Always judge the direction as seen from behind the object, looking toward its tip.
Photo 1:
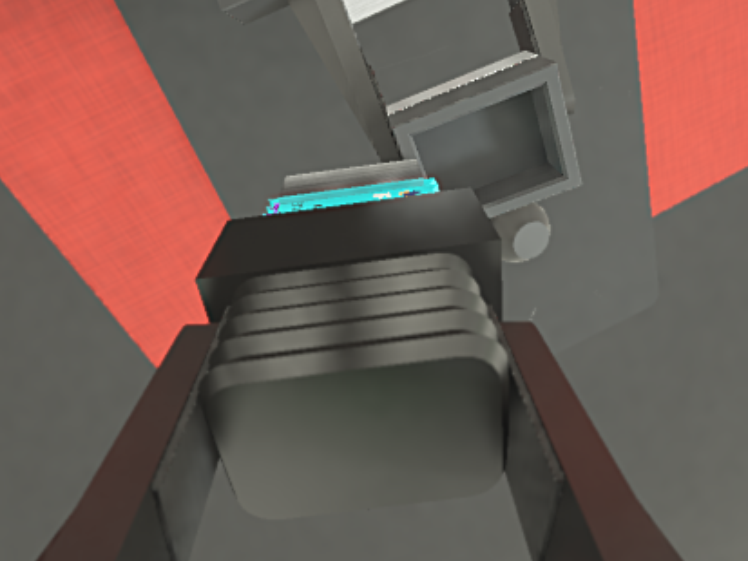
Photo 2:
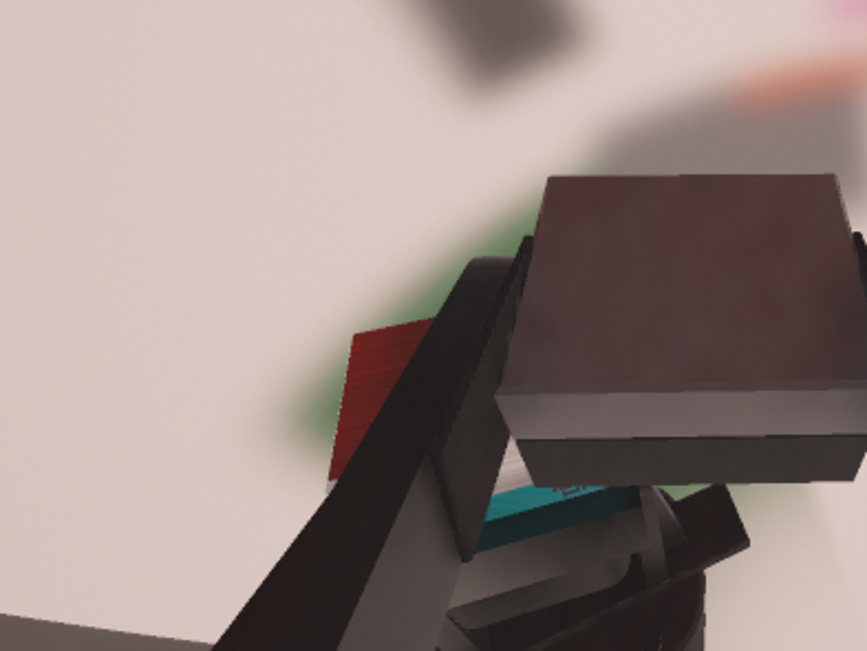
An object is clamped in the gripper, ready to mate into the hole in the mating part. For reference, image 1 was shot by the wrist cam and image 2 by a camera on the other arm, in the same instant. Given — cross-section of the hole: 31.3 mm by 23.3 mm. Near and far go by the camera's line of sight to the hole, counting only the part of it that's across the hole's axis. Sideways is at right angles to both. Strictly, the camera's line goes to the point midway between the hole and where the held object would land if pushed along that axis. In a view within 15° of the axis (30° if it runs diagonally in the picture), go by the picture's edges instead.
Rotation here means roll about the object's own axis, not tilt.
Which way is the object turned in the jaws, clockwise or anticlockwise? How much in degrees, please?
8.0° anticlockwise
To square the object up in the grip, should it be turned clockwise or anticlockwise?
clockwise
